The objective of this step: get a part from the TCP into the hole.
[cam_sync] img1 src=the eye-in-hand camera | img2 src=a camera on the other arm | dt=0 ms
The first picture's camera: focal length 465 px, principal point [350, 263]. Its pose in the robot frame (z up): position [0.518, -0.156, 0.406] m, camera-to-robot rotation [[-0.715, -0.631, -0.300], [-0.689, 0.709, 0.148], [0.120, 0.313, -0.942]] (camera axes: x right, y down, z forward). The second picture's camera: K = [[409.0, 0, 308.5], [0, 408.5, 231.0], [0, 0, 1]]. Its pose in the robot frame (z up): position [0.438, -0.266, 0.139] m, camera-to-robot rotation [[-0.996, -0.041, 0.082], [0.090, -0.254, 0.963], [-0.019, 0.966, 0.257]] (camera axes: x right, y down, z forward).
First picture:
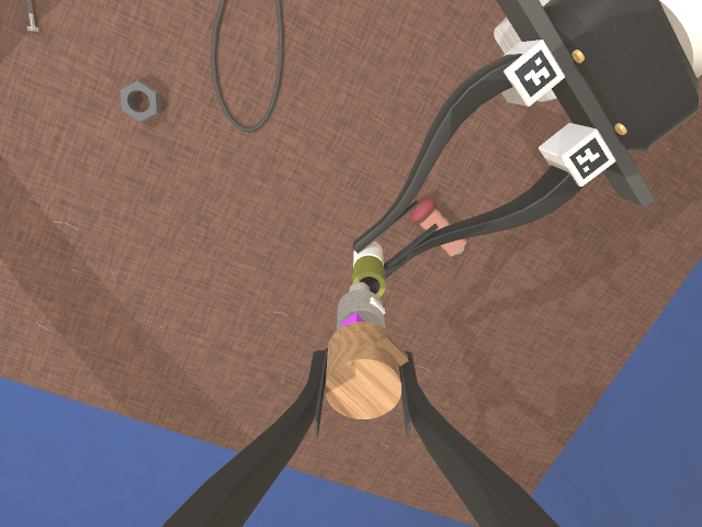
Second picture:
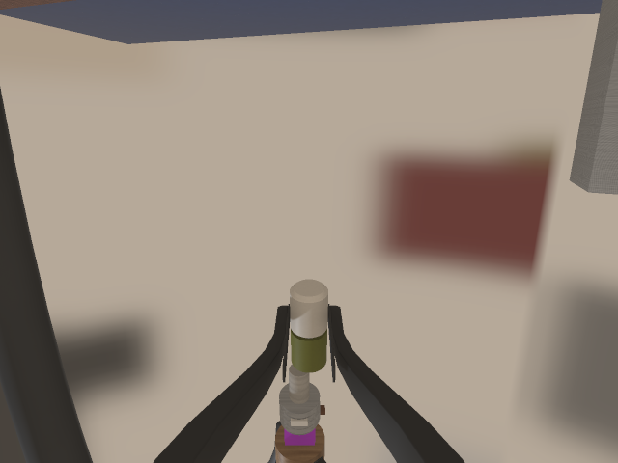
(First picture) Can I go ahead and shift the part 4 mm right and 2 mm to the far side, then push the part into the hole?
Yes. It's already straight, so go ahead.
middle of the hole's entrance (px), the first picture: [368, 286]
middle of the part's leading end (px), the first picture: [359, 290]
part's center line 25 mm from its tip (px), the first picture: [360, 325]
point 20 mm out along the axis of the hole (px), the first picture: [369, 313]
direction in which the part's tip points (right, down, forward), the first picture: [0.00, -0.43, 0.90]
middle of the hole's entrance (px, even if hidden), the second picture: [309, 359]
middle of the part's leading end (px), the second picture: [299, 369]
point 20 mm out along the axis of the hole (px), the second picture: [309, 396]
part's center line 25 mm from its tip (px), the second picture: [299, 414]
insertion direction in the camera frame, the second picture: [0.00, -0.89, -0.45]
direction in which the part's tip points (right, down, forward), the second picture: [0.00, -0.91, -0.42]
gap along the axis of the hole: 7 mm
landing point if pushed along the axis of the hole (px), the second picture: [298, 356]
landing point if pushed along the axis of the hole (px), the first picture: [359, 282]
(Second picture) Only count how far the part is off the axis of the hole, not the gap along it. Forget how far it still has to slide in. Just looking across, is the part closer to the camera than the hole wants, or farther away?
farther away
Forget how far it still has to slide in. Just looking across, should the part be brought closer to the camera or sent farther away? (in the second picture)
closer
